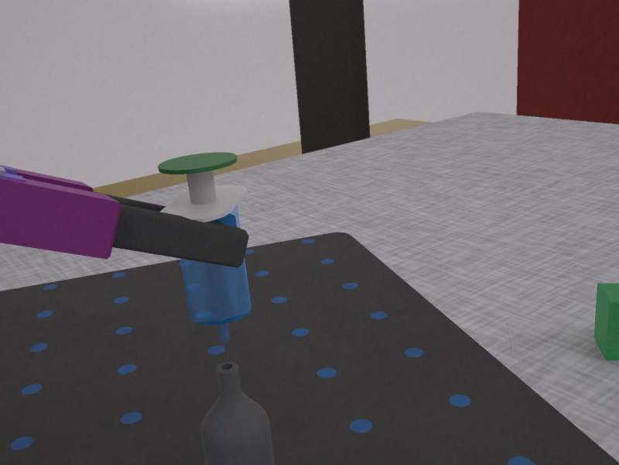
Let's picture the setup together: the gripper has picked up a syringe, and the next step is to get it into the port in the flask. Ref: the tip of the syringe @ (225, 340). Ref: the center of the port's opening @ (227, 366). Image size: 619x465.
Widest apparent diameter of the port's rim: 11 px
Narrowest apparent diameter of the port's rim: 6 px
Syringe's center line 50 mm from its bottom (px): (206, 218)
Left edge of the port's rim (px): (221, 367)
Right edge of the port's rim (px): (232, 365)
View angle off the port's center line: 60.7°
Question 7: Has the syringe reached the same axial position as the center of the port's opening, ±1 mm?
No
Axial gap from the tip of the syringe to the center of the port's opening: 12.3 mm
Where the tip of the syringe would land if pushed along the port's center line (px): (229, 368)
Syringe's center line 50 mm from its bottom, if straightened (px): (208, 218)
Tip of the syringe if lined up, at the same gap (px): (223, 339)
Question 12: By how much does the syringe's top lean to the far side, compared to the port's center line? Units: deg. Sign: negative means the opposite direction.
1.3
